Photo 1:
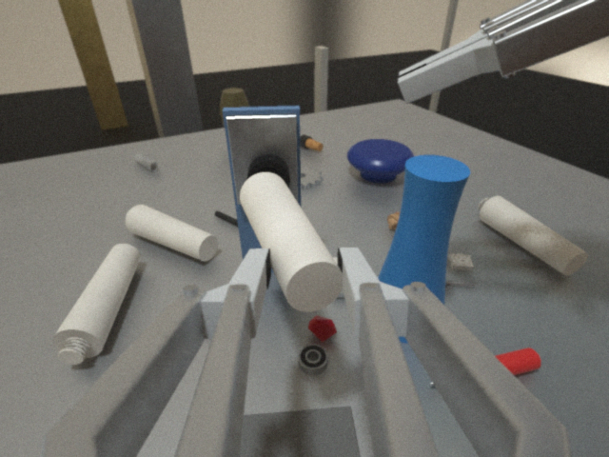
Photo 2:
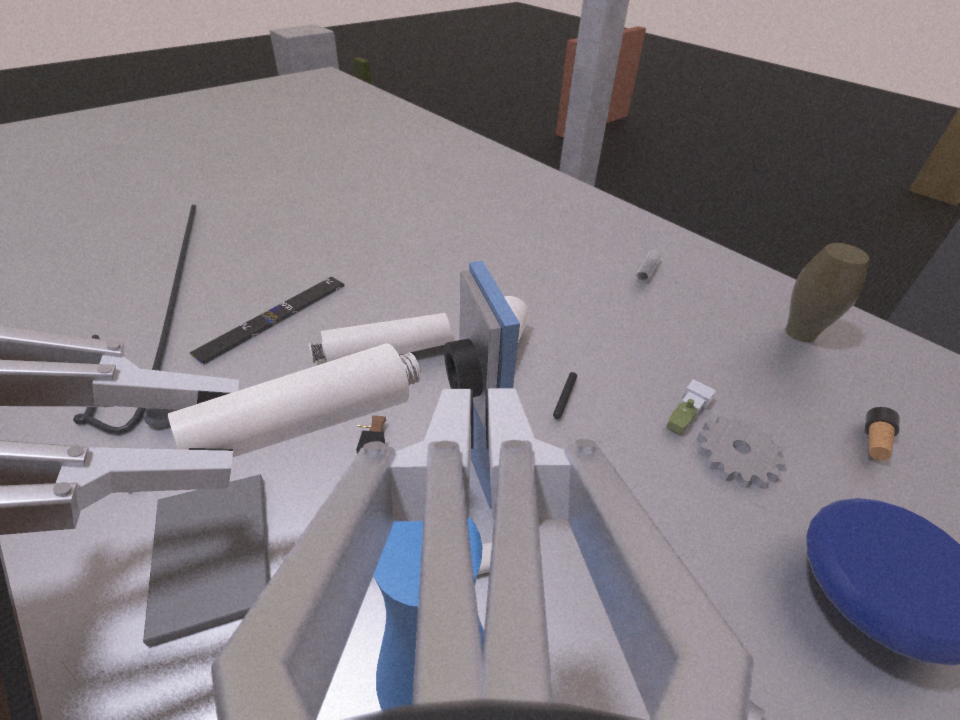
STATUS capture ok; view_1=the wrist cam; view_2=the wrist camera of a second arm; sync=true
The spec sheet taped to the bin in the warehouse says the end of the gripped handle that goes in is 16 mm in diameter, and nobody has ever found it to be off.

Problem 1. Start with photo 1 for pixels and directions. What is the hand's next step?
Tilt the gripped handle's rear end 14° left and 7° away from the camera, pivoting on its leading end. Shift the gripped handle 4.9 mm right and 3.1 mm away from the camera. Then guide it straight in.
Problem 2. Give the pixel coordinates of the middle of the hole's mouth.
x=268, y=181
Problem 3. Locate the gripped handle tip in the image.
x=260, y=189
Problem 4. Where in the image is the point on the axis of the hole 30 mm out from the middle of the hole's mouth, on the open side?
x=267, y=203
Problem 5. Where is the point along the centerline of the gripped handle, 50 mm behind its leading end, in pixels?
x=280, y=224
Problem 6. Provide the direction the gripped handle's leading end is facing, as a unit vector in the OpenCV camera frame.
[-0.31, -0.46, 0.83]
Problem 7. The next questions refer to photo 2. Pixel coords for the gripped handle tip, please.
x=413, y=367
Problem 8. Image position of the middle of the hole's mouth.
x=451, y=371
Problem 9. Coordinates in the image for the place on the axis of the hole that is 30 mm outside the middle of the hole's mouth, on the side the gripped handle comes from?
x=392, y=383
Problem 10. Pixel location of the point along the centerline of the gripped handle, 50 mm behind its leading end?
x=313, y=399
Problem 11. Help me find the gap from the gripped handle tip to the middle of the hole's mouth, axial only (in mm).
18.1 mm
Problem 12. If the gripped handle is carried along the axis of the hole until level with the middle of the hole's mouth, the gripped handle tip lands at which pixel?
x=449, y=360
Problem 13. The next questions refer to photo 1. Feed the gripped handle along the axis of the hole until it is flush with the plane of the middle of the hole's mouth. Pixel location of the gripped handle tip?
x=261, y=176
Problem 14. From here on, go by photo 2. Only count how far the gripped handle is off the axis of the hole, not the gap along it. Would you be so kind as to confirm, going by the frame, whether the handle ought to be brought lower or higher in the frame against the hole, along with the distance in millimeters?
Lower, 5.8 mm
